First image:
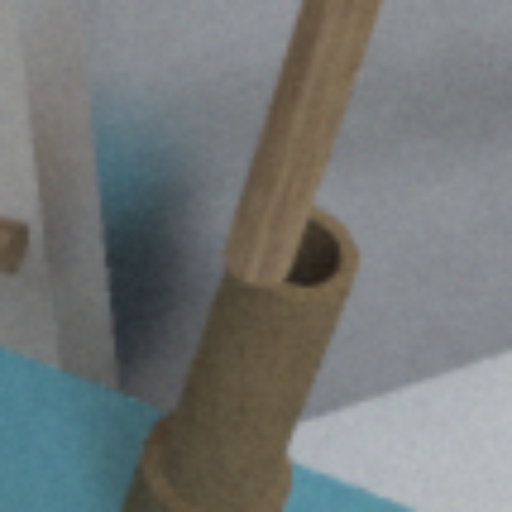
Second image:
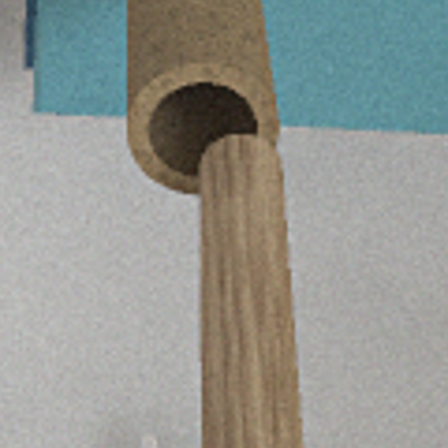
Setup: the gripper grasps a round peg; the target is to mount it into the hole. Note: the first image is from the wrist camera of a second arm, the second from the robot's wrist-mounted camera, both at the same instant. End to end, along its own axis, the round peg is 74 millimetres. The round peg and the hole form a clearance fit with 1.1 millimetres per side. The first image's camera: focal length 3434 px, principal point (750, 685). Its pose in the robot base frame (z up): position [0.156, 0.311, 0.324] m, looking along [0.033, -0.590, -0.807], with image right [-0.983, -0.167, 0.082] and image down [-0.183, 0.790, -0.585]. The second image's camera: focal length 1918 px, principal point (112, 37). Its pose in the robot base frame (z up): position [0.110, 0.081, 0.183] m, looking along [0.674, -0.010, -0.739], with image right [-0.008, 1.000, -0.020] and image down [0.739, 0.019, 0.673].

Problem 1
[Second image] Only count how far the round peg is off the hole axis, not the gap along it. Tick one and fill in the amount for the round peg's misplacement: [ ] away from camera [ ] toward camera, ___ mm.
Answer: Away from camera, 3.8 mm
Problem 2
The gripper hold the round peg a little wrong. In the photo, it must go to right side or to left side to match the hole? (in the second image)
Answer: Left side
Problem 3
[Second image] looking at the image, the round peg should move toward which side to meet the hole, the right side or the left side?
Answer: the left side
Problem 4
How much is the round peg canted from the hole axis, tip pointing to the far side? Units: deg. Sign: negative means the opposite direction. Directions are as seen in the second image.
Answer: -0.7
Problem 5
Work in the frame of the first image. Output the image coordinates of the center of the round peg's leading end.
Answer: (256, 260)
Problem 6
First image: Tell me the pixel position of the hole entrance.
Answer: (297, 250)
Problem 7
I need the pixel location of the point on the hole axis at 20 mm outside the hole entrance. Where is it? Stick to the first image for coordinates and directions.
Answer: (346, 119)
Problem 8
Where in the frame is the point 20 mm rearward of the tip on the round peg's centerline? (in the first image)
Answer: (302, 122)
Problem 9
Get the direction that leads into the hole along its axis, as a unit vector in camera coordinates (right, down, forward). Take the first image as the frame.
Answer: [-0.33, 0.51, 0.79]
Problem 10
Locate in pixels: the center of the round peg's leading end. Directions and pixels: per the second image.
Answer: (241, 169)
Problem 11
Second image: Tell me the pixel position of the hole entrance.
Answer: (202, 130)
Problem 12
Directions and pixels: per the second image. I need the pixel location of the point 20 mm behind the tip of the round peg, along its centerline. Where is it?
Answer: (247, 318)
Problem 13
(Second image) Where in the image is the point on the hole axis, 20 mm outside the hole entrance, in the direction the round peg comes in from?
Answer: (213, 272)
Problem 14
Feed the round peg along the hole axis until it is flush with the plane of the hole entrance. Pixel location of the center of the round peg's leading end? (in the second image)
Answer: (240, 167)
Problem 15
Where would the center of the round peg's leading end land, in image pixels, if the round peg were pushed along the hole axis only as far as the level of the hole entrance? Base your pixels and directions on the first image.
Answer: (256, 261)
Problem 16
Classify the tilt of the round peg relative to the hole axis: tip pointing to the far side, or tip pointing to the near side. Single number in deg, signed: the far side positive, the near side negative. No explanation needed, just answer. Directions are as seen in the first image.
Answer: -1.8
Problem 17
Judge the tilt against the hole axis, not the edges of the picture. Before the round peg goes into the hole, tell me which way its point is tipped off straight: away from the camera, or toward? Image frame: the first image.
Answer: Toward
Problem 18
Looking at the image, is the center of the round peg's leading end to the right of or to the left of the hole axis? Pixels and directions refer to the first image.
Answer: left
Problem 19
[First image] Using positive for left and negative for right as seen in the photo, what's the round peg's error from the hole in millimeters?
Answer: +3.4 mm
